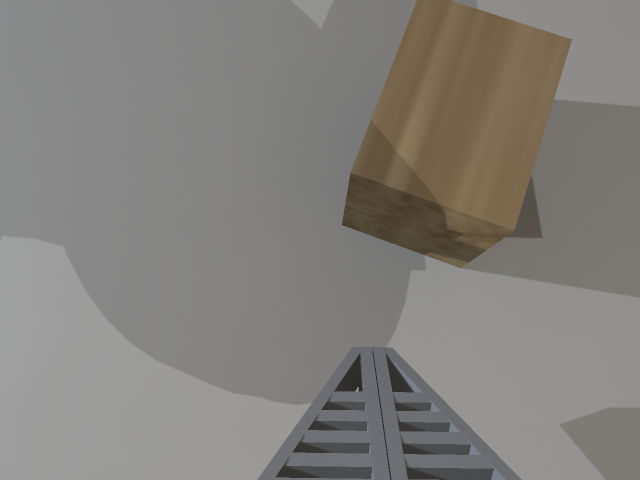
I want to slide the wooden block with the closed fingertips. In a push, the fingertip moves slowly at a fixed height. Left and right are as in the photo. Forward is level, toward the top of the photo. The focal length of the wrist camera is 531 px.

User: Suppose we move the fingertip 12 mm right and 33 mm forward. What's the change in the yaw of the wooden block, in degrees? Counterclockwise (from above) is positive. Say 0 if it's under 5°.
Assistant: 0

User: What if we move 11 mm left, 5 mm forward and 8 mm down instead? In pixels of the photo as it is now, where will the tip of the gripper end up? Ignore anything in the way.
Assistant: (315, 338)

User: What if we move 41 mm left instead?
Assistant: (157, 363)

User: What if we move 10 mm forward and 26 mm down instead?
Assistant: (359, 321)
